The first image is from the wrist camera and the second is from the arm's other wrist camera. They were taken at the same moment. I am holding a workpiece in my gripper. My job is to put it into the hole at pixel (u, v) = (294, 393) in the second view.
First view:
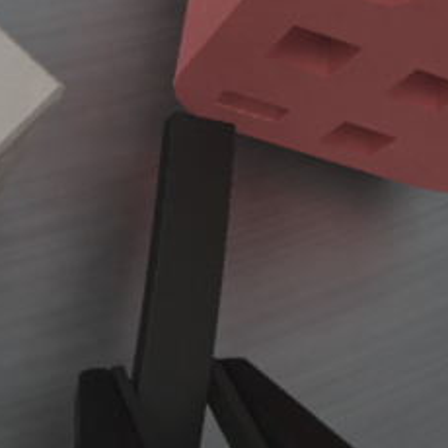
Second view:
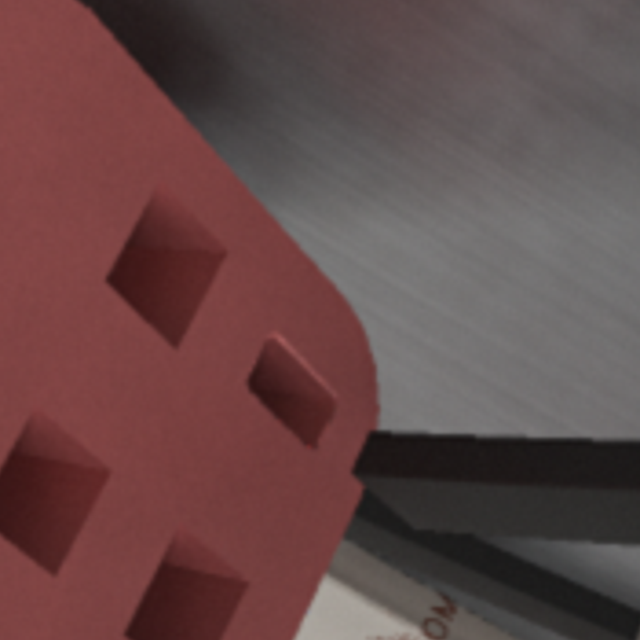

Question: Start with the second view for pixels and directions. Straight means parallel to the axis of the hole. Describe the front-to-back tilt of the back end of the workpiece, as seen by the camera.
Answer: Leaning toward the camera
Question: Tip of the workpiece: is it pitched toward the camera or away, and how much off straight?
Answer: Away, 5°
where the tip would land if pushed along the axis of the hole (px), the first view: (206, 83)
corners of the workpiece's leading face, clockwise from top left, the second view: (366, 435), (426, 488), (411, 522), (350, 470)
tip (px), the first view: (199, 121)
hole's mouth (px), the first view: (252, 106)
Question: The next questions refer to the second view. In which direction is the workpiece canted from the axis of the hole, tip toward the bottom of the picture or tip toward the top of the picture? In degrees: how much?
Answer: down, 2 deg
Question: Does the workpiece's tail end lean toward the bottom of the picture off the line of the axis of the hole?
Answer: no
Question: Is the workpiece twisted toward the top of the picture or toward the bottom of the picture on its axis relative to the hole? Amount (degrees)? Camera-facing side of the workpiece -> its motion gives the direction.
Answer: 0 deg
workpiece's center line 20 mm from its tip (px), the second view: (593, 492)
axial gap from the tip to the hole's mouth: 5.7 mm
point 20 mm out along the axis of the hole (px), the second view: (503, 413)
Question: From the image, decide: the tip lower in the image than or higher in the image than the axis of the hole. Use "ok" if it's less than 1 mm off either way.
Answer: lower
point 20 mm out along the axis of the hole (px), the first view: (229, 240)
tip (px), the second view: (389, 479)
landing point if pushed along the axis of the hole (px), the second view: (334, 472)
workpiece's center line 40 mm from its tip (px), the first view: (164, 418)
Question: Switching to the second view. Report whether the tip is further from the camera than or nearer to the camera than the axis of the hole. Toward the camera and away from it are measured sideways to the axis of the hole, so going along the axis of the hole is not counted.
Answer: further
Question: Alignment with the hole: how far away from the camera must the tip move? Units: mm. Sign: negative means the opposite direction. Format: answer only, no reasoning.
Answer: -6.2
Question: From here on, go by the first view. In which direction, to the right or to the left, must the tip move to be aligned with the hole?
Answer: right
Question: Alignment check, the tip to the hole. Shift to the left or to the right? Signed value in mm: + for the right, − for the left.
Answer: 7.0
